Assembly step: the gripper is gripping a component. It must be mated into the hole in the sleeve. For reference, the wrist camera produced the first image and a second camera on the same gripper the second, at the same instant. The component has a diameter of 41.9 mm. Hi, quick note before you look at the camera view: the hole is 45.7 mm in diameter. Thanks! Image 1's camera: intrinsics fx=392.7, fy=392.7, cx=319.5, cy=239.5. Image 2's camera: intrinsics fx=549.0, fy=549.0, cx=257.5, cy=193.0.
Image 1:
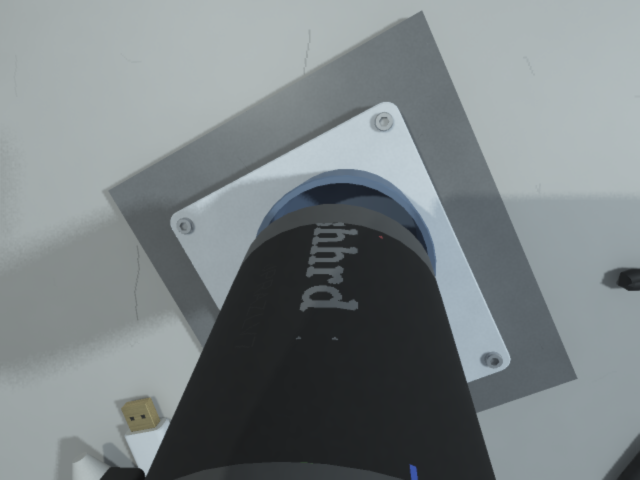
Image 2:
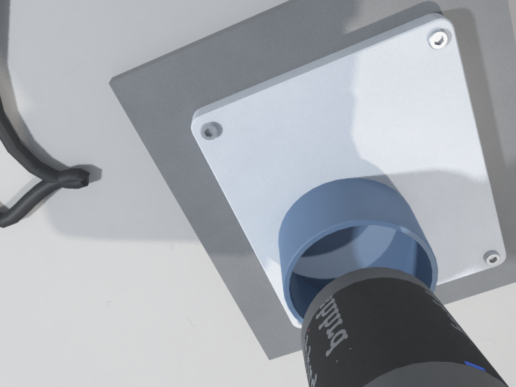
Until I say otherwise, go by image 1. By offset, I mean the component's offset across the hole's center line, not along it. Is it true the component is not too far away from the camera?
Yes

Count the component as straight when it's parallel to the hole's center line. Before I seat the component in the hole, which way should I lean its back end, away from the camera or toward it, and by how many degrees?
Toward the camera, by 16 degrees.

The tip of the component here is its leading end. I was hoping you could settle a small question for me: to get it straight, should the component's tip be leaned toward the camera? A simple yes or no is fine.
No

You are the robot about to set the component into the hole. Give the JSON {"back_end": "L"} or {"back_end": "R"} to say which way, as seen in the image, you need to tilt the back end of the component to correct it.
{"back_end": "L"}
